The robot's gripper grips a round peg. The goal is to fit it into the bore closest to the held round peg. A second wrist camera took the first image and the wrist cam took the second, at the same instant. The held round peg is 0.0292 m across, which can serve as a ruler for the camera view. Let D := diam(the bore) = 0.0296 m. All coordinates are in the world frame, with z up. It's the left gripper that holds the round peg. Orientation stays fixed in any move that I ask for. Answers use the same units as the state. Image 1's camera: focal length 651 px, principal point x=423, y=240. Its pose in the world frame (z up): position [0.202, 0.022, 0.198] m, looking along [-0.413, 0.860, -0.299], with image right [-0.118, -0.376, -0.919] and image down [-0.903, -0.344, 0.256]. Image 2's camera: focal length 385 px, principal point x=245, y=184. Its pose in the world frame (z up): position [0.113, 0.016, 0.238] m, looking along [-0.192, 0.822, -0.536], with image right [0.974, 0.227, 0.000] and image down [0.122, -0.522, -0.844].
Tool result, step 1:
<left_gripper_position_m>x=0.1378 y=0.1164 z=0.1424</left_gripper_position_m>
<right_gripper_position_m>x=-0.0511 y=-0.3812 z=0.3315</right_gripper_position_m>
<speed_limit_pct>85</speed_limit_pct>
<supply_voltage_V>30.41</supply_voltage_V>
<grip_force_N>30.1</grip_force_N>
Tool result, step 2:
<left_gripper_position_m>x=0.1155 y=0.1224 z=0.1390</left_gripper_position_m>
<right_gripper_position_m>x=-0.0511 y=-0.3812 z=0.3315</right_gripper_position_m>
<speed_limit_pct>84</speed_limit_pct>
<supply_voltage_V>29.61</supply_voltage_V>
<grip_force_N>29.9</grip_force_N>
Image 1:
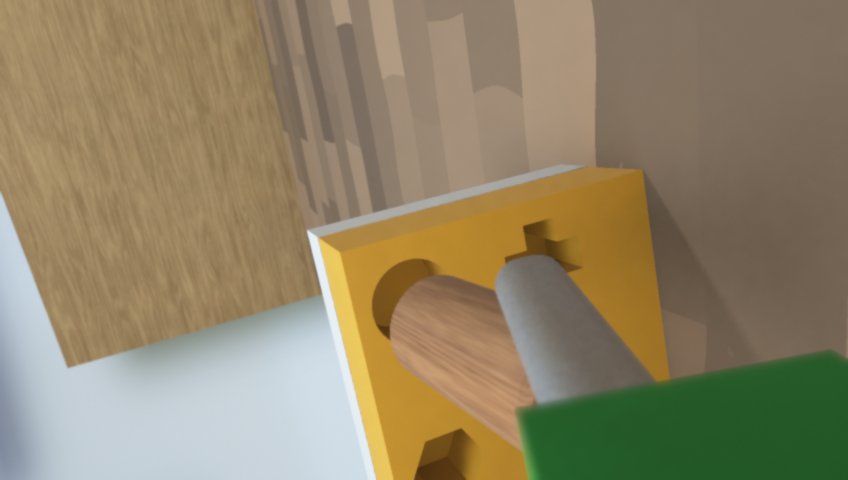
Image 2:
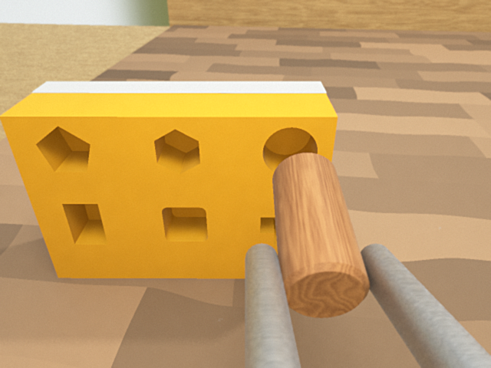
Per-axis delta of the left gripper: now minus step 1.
x=-0.0223 y=0.0060 z=-0.0034
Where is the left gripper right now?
x=0.1155 y=0.1224 z=0.1390
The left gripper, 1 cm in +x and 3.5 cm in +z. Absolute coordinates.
x=0.1255 y=0.1224 z=0.1740
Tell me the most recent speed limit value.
84%
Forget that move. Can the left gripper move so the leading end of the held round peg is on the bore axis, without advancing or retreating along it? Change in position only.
x=-0.0028 y=-0.0006 z=-0.0052
